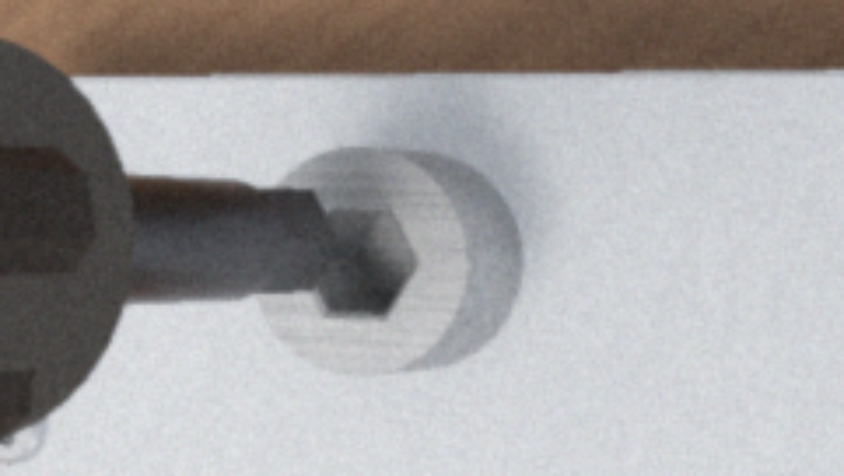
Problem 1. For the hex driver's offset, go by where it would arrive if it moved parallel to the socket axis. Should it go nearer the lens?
Yes
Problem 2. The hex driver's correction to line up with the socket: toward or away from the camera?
Toward
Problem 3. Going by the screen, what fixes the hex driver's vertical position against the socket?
Bring it lower
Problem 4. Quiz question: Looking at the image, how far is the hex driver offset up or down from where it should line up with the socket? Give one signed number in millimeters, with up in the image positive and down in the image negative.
+2 mm
